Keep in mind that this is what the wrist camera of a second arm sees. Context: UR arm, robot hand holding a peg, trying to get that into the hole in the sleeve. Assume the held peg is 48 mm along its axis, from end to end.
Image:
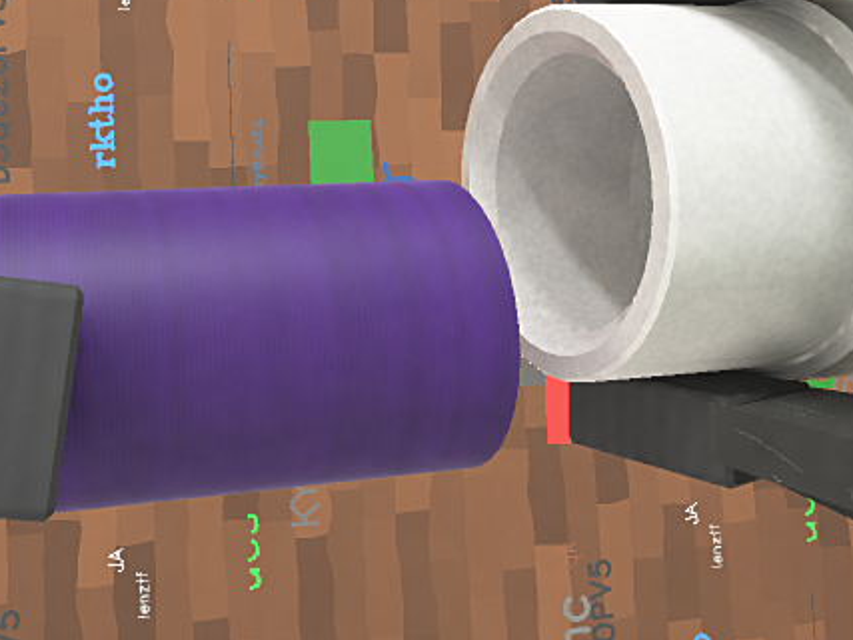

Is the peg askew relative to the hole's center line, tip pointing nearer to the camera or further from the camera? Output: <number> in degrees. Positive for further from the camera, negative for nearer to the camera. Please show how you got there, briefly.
Tip at (445, 320)
30 mm back along its center line: (109, 344)
If it were straight, that would be at (109, 344)
The difference has a component of 0.0 px nearer to the camera
At about 1.29 px/mm, that's 0.0 / 1.29 = 0.0 mm
Its tail end leans asin(0.0 / 30) = 0° that way
Answer: 0
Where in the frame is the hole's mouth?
(545, 193)
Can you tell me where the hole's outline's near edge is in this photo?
(634, 177)
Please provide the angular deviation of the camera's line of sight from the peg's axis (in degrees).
65
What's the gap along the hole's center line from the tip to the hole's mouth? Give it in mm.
10.3 mm
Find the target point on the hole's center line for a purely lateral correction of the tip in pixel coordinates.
(441, 197)
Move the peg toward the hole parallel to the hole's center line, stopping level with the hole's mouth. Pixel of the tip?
(549, 313)
